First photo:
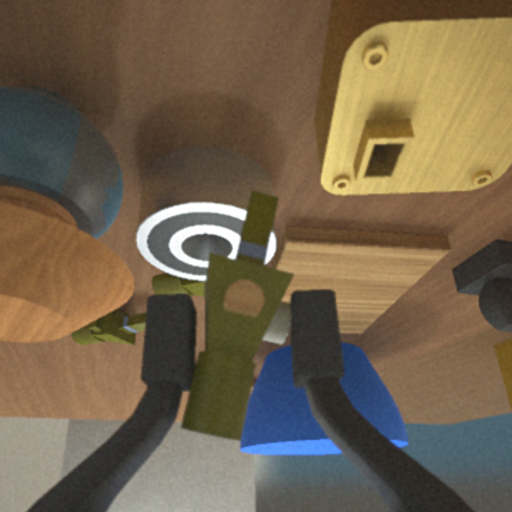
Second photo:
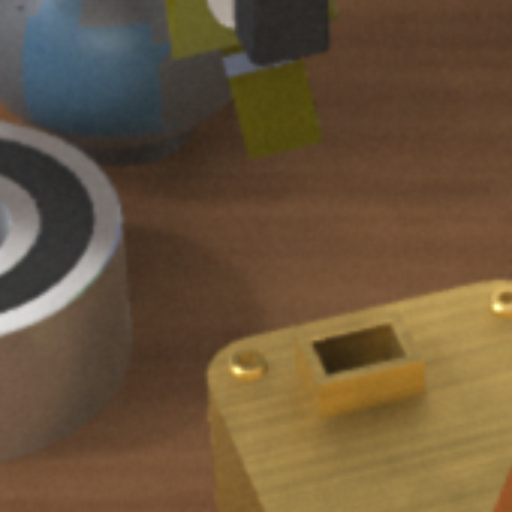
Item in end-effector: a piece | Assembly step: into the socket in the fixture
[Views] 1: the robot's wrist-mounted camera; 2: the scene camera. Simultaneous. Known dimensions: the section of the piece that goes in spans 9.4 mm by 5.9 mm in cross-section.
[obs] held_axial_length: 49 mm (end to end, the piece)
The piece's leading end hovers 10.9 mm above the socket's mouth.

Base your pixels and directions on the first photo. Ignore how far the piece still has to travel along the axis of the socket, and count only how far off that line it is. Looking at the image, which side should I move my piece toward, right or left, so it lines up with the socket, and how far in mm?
Right, 28 mm
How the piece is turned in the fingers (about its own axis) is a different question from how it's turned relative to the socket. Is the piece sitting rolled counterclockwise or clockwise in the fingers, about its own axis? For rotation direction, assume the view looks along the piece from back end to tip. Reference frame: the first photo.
clockwise
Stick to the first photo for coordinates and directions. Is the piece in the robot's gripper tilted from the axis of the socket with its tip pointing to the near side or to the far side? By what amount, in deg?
4° to the near side
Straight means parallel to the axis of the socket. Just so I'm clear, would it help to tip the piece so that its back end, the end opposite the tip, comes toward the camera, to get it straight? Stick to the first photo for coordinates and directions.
Yes
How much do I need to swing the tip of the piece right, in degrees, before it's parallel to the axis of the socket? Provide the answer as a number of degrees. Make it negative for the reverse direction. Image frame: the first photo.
-14
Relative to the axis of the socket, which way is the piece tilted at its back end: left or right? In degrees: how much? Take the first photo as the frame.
14° left
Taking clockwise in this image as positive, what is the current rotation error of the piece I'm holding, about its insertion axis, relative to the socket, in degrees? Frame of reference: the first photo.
+11°
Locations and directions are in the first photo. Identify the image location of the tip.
(261, 204)
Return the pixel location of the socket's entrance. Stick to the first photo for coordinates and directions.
(383, 161)
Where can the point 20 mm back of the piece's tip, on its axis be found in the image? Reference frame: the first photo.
(243, 288)
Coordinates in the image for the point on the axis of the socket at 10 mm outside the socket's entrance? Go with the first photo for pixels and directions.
(390, 196)
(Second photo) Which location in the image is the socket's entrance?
(359, 347)
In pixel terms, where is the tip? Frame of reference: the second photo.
(284, 141)
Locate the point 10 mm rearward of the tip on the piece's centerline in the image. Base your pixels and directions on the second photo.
(266, 71)
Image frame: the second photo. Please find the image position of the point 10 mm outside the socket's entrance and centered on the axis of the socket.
(356, 284)
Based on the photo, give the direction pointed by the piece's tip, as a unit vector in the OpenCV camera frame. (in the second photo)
[0.21, 0.87, 0.45]
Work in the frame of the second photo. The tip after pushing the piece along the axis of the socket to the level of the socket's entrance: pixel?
(287, 208)
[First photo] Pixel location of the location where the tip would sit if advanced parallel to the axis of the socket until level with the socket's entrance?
(260, 166)
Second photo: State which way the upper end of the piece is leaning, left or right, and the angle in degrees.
Left, 11 degrees
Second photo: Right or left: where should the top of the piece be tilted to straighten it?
right
